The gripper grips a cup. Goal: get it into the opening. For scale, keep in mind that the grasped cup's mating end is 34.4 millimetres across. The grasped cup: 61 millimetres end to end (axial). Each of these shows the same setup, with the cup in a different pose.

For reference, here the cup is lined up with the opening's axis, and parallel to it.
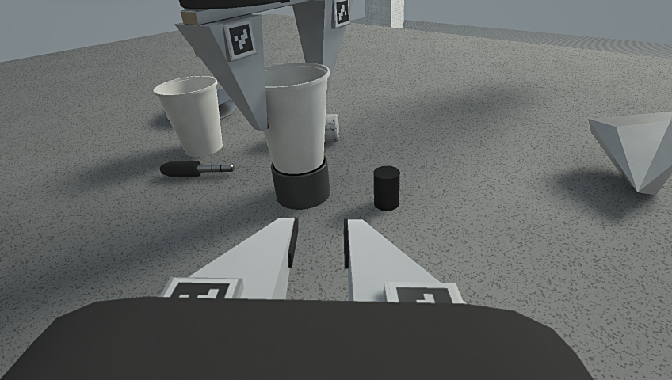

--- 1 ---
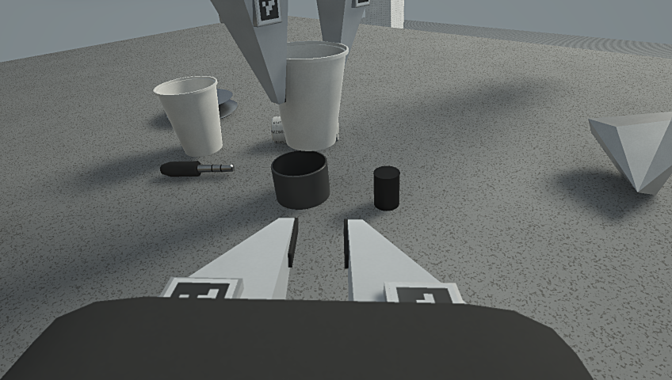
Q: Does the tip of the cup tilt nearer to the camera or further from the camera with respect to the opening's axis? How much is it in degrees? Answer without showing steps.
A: 0 deg

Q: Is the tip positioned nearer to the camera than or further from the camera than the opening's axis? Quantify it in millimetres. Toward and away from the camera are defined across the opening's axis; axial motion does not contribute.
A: 7 mm further

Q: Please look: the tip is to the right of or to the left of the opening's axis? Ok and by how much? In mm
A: 10 mm right

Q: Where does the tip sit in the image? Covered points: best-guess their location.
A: (311, 140)

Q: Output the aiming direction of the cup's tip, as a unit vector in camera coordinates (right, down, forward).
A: [0.02, 0.85, 0.53]
